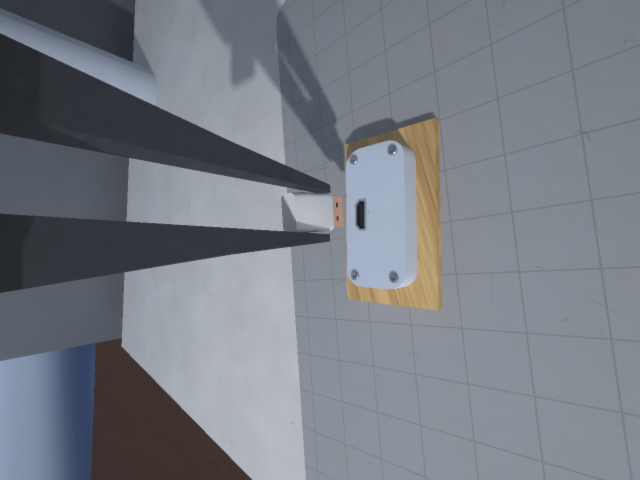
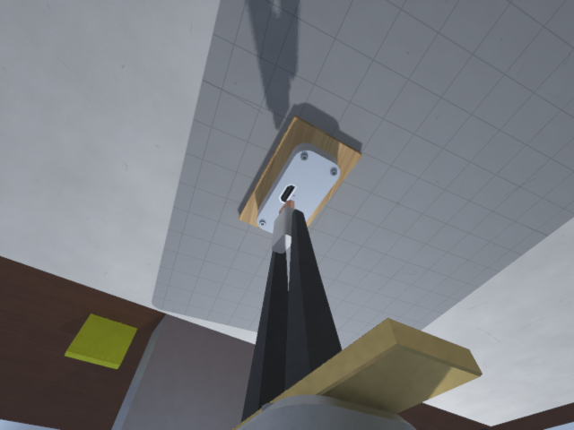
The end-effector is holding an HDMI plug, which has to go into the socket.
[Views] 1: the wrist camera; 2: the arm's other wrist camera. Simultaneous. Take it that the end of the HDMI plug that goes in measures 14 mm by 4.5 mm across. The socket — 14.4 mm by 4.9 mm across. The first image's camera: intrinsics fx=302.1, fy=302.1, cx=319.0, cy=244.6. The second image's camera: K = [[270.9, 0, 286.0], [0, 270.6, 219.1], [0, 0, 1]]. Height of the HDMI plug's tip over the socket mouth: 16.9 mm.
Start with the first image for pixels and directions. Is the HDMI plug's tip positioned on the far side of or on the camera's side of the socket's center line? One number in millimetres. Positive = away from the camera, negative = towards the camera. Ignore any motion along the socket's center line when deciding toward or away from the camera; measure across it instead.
1
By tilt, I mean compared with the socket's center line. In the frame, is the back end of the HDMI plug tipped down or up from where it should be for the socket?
down
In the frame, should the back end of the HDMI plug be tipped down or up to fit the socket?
up
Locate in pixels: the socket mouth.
(360, 214)
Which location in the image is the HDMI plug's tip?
(339, 212)
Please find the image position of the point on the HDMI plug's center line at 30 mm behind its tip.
(292, 213)
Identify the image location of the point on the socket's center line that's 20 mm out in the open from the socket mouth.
(336, 211)
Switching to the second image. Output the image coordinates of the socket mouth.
(287, 193)
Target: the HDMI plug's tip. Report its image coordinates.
(286, 206)
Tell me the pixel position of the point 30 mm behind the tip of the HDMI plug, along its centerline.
(283, 241)
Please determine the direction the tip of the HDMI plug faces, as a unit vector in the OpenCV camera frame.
[0.05, -0.67, 0.74]
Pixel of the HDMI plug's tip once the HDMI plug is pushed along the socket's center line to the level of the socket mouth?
(286, 193)
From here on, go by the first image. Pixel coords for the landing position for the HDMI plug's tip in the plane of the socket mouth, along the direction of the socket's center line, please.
(359, 215)
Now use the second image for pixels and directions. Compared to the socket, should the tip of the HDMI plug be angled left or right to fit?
Left.
